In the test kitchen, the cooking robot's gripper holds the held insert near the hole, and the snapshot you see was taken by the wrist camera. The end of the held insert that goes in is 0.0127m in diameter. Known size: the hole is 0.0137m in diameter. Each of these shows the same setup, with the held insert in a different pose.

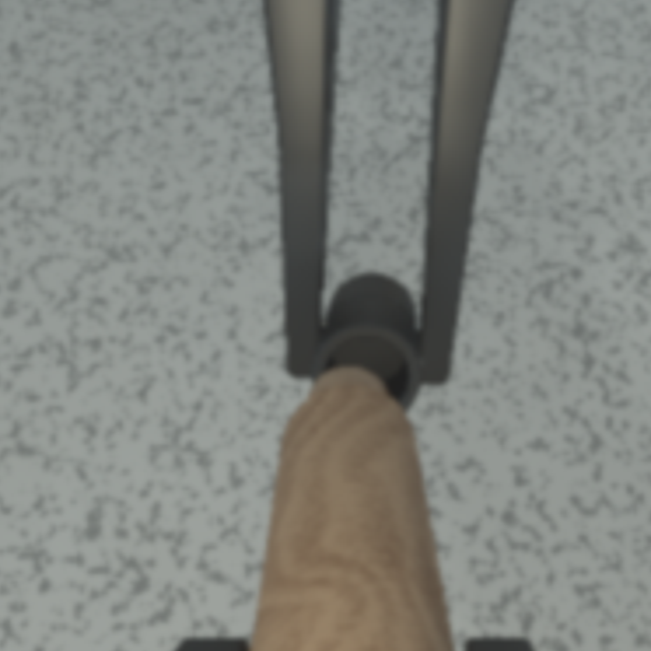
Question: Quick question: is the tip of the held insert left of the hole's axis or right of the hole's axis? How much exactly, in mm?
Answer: 2 mm left

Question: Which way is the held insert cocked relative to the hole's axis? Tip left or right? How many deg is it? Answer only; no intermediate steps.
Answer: 3° left
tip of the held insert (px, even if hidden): (348, 405)
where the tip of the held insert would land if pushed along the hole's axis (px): (351, 380)
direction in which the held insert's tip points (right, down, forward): [-0.06, -0.21, 0.98]

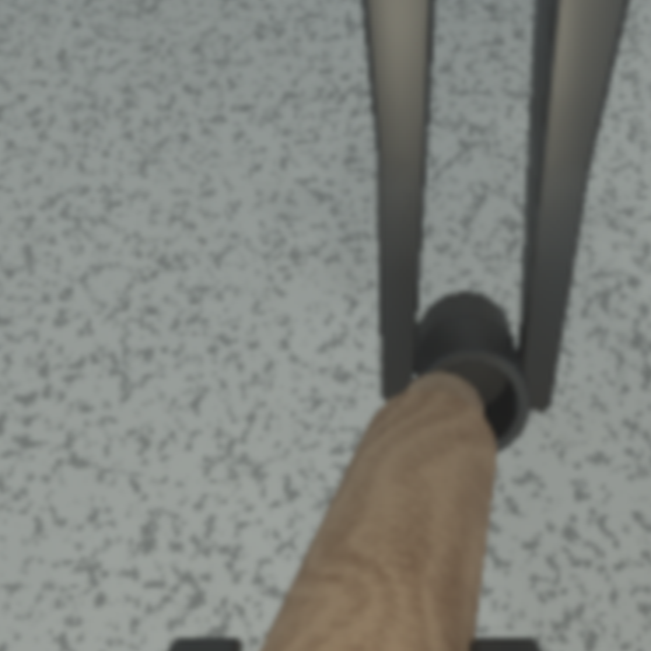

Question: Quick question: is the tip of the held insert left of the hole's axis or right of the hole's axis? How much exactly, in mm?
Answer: 5 mm left

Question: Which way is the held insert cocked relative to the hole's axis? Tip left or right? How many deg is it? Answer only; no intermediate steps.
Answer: 7° right
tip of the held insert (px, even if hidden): (441, 411)
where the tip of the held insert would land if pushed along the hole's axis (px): (441, 403)
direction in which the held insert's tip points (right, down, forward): [0.14, -0.19, 0.97]
